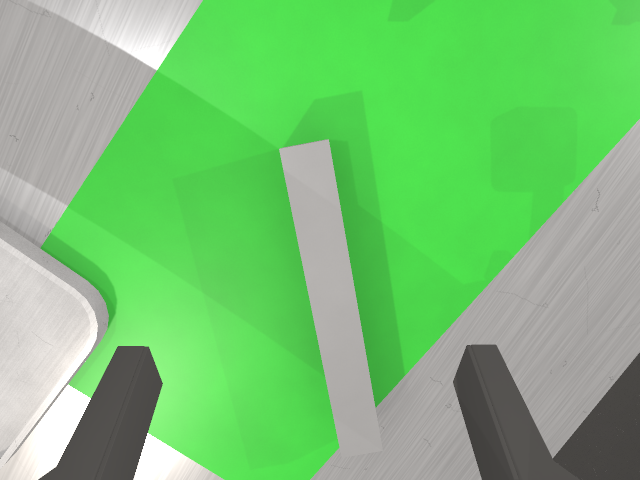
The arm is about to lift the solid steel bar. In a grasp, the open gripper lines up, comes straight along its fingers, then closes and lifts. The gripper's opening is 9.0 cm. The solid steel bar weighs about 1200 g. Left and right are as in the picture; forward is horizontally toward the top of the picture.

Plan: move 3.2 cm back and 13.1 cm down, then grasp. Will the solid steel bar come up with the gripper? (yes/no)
yes

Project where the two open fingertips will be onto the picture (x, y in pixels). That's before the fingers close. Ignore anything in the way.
(237, 299) and (382, 299)

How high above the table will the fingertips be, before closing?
1.1 cm

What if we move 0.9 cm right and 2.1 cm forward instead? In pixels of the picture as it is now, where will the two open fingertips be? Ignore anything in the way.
(181, 299) and (494, 299)

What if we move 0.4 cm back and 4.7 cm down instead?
(198, 312) and (418, 312)

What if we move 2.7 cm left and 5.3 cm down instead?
(136, 299) and (353, 299)

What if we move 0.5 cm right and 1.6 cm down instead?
(188, 339) and (457, 338)

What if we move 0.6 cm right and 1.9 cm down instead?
(193, 335) and (456, 334)

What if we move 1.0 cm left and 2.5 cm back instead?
(130, 439) and (420, 436)
